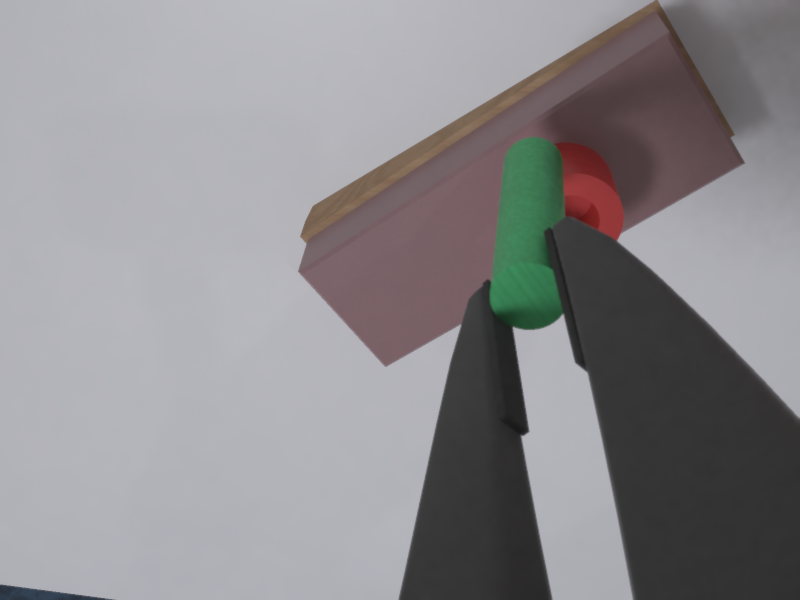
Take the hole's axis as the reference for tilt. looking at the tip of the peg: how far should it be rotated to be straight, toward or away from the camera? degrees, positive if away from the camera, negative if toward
-2°

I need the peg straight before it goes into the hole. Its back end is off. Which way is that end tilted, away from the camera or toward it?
Toward the camera.

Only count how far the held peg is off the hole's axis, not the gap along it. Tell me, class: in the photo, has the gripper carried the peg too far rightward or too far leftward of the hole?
It has carried it too far leftward.

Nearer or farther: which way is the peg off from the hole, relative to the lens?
Nearer

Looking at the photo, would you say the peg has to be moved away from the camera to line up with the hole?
Yes

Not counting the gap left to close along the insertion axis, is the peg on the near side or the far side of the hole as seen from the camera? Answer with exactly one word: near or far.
near

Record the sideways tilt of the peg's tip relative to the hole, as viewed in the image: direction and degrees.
Right, 4°

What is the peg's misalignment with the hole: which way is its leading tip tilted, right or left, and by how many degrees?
Right, 4 degrees

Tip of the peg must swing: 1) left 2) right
1
